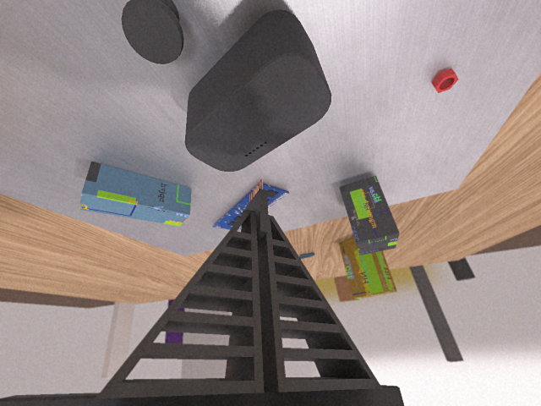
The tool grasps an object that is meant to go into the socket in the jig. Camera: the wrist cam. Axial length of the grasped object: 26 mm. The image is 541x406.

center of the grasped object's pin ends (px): (255, 187)
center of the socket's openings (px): (255, 149)
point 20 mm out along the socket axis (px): (259, 182)
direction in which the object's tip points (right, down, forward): [-0.02, -0.87, 0.50]
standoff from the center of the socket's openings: 22 mm
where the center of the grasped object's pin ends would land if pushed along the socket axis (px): (252, 151)
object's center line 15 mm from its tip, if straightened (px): (258, 216)
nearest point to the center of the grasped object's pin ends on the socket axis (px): (260, 185)
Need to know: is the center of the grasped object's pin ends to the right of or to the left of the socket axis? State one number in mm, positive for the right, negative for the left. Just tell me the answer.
-2
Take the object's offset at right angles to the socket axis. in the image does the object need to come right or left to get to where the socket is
right
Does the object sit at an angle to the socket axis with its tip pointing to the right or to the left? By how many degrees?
right, 5°
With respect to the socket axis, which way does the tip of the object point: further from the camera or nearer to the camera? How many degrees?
further, 2°
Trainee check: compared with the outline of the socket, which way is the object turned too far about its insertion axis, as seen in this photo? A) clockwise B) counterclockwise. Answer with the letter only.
B
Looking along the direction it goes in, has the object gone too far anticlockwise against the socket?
Yes
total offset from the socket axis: 2 mm
